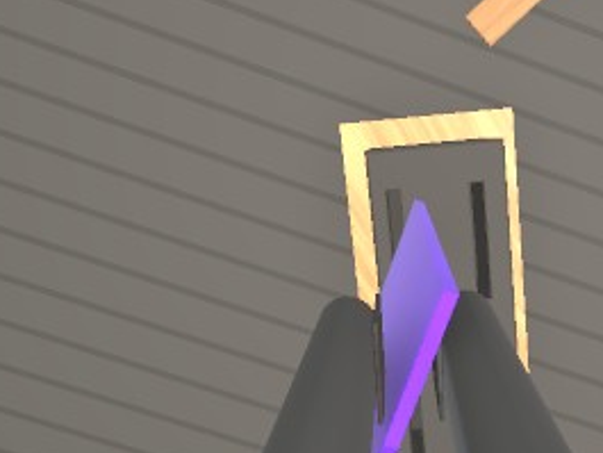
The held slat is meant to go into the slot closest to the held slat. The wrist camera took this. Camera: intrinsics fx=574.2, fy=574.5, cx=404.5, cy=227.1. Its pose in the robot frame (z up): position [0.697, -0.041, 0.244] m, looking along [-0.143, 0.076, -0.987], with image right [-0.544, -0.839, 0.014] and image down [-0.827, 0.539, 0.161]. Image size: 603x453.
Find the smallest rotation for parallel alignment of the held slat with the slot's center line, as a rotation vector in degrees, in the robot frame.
[1, 4, 0]
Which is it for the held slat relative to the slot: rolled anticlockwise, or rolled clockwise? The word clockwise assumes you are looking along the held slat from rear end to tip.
clockwise
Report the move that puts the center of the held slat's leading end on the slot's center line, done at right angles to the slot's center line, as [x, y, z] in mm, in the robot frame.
[0.1, 0.1, 0.0]
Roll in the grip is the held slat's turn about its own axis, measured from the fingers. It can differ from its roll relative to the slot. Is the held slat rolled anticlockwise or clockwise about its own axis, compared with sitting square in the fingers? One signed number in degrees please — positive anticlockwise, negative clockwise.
-22
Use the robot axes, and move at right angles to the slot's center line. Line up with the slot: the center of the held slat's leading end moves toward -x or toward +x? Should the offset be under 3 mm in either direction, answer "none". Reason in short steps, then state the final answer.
Move to the right ≈ -0.1 mm, along [-0.54, -0.84, 0.00]
Move toward the bottom of the picture ≈ -0.1 mm, along [-0.84, 0.54, 0.00]
x: -0.1 × -0.54 + -0.1 × -0.84 = 0.1 mm
=> none
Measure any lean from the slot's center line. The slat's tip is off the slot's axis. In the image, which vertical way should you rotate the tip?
Down
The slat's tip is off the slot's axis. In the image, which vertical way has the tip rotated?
Up
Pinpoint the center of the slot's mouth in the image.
[398, 249]
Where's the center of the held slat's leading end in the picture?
[398, 257]
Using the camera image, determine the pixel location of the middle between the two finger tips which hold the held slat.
[407, 335]
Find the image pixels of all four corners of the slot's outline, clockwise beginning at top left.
[385, 191], [399, 189], [410, 306], [397, 307]
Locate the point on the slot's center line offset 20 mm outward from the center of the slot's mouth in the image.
[398, 261]
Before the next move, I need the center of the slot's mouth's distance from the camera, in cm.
20.9 cm
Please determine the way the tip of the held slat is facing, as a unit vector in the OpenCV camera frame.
[-0.04, -0.22, 0.97]
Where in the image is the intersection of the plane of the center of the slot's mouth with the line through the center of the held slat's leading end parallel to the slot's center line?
[398, 249]
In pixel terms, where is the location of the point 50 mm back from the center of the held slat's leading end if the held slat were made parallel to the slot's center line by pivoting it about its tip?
[399, 299]
